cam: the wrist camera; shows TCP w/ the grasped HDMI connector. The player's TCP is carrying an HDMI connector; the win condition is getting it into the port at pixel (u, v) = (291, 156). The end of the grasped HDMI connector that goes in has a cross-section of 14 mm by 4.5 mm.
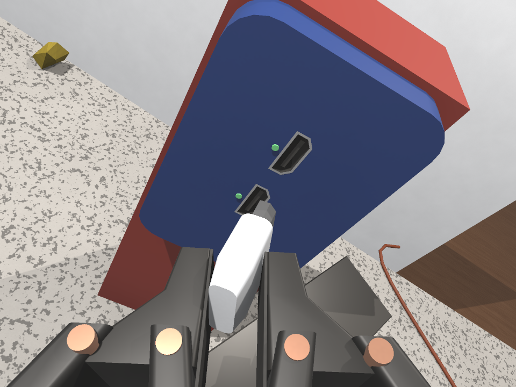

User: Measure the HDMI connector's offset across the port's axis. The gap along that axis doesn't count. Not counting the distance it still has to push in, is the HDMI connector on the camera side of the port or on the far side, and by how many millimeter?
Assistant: On the far side, 8.0 mm.

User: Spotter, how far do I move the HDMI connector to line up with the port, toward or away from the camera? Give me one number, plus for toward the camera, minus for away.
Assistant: +8.0 mm

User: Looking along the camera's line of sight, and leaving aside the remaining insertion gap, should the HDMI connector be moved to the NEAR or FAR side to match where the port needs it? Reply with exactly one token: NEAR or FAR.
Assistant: NEAR

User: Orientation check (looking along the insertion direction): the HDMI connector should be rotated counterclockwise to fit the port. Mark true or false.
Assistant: False

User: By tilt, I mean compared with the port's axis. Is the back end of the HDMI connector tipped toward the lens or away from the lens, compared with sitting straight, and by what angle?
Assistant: Toward the lens, 6.2°

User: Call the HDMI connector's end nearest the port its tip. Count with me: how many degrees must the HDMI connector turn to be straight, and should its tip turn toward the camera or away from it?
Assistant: 6.2 degrees, toward the camera.

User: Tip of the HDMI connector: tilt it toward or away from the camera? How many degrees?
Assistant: Toward, 6.2°

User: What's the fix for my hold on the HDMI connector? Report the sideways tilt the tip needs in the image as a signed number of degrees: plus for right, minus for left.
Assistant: -10.5°

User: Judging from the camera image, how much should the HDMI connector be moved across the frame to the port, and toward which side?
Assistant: 3.7 mm toward the right

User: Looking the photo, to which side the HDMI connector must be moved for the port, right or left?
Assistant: Right

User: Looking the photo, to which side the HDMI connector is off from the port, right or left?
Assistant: Left
